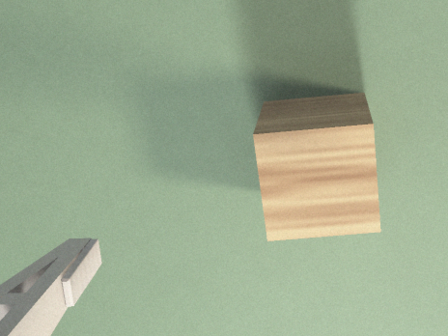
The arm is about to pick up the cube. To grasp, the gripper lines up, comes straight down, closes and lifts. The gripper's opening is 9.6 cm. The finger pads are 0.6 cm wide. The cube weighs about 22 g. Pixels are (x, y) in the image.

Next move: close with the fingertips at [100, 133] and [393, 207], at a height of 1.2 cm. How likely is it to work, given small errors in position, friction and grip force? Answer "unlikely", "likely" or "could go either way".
could go either way
